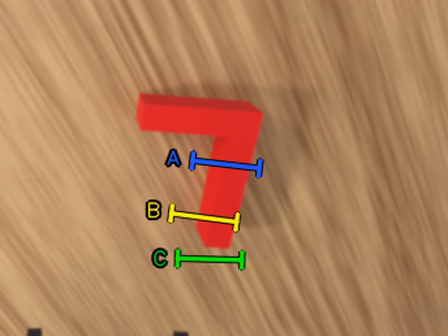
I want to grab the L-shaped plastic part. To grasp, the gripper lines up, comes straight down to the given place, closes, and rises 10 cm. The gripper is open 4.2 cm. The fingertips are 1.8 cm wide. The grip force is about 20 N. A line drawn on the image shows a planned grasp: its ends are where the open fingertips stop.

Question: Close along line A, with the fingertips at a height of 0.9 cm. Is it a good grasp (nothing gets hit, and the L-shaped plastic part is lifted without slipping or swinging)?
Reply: Yes
